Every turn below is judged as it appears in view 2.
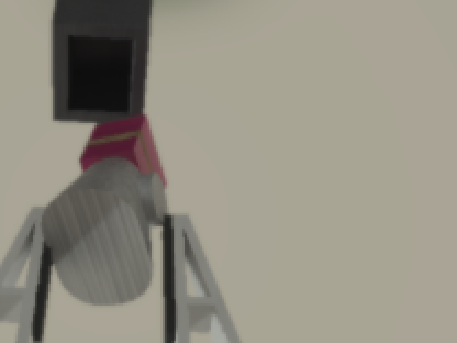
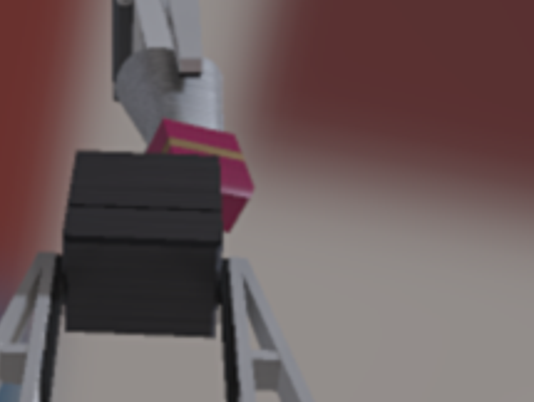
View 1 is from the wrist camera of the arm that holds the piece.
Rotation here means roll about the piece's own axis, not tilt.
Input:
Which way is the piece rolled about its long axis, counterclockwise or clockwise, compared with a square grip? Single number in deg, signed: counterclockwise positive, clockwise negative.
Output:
-19

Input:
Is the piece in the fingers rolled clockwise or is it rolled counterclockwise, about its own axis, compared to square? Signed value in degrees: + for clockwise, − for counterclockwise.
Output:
+19
